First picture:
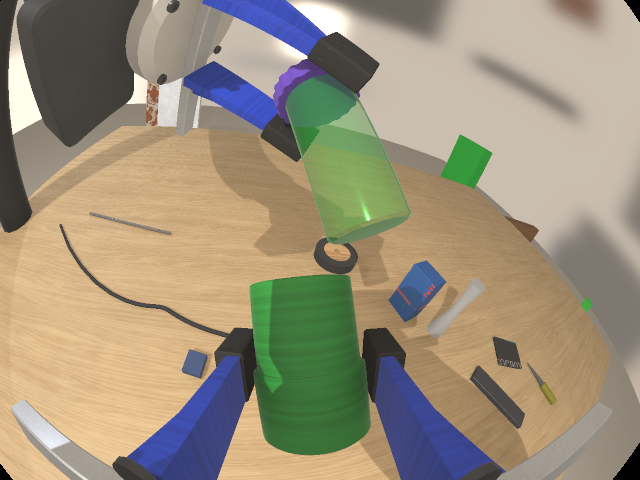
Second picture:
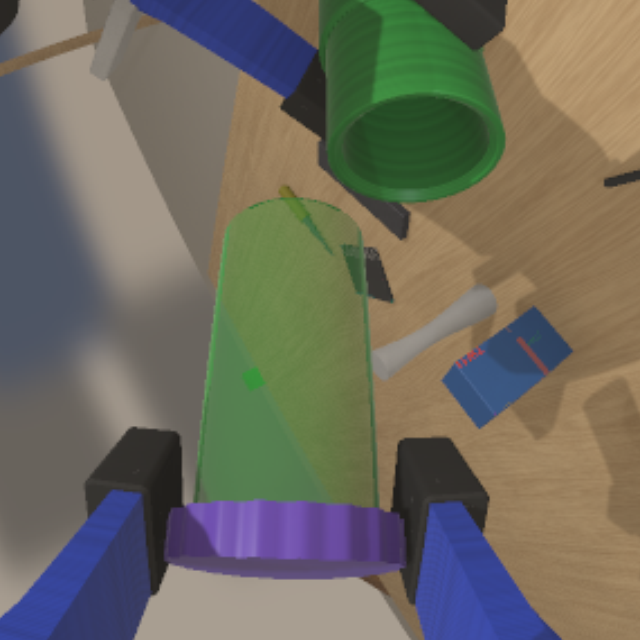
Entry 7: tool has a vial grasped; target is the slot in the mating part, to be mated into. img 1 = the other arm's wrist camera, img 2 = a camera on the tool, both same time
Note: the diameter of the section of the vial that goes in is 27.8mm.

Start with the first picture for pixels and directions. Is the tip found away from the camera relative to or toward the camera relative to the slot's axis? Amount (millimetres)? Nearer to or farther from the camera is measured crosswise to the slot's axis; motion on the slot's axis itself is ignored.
10.6 mm toward
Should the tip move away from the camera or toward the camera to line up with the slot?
away
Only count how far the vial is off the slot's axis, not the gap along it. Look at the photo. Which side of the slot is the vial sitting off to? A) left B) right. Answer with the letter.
B
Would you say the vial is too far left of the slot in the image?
No
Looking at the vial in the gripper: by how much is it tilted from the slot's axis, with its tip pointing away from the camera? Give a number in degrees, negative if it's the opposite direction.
+6
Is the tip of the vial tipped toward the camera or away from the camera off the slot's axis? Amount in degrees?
6° away
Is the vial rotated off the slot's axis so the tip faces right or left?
right
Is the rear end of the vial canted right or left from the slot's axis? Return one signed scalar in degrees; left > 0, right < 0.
+9
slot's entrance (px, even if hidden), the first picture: (299, 282)
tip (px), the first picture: (371, 231)
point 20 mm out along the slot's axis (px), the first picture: (294, 228)
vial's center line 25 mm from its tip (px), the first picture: (345, 162)
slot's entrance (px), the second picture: (417, 155)
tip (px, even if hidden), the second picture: (293, 242)
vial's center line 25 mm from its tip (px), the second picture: (290, 353)
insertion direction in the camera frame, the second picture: [0.03, -0.85, 0.53]
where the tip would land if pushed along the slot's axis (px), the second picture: (295, 193)
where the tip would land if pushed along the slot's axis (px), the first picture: (377, 268)
